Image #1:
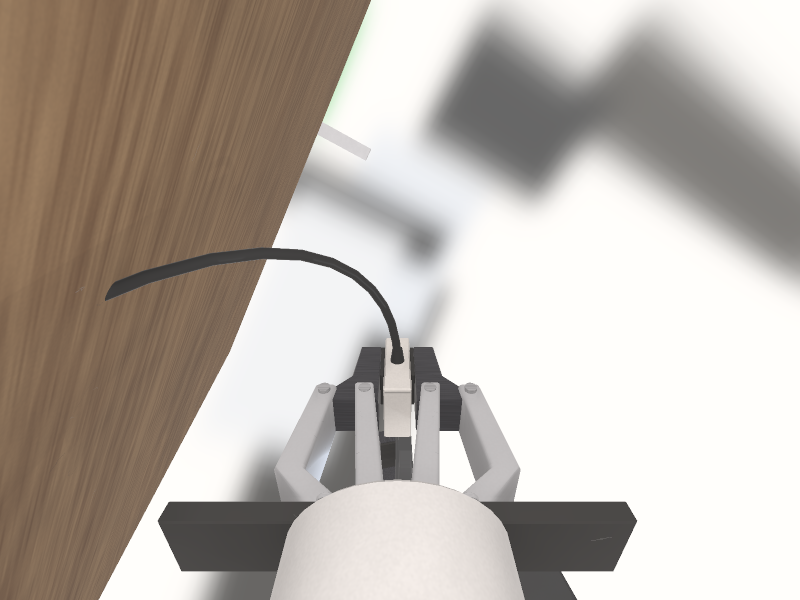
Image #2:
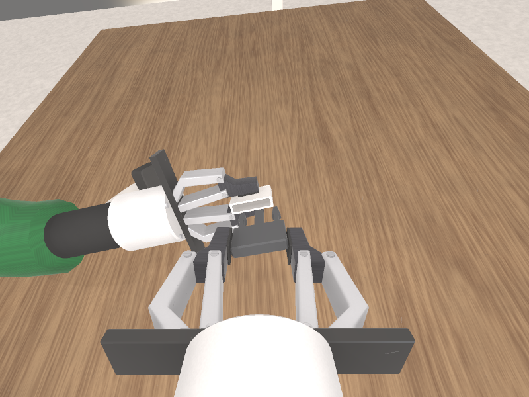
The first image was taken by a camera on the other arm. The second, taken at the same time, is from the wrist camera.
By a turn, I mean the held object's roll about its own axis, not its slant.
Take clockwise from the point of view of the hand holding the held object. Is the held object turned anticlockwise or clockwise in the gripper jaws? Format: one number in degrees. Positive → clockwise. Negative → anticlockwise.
-12

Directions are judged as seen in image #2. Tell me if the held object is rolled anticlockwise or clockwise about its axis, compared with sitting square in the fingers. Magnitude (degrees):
Anticlockwise, 12 degrees
